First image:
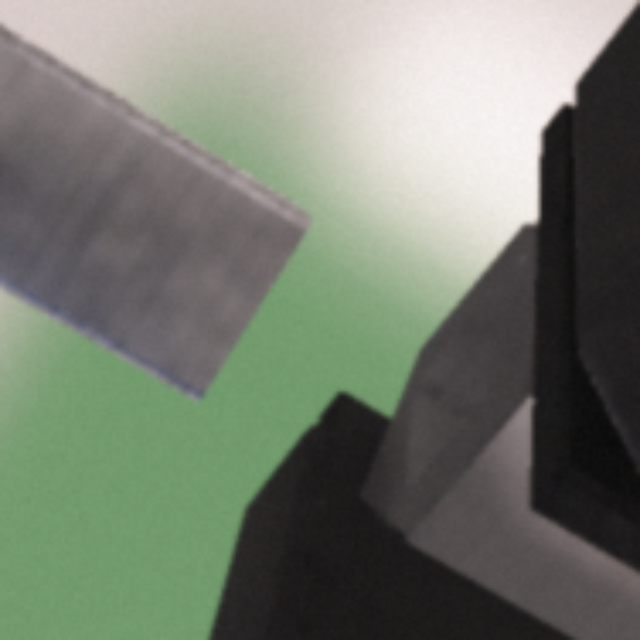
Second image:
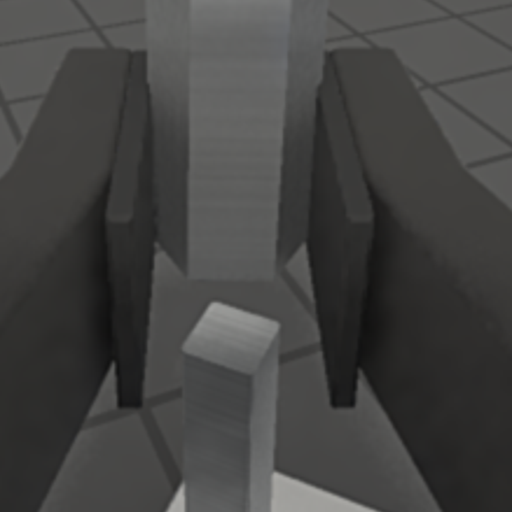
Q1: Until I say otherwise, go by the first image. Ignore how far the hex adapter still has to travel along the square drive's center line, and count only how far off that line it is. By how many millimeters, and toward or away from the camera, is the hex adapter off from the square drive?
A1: 4 mm away from the camera.
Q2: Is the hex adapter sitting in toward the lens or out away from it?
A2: out
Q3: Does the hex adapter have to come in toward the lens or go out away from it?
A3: in
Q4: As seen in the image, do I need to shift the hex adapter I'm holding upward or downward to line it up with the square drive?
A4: downward
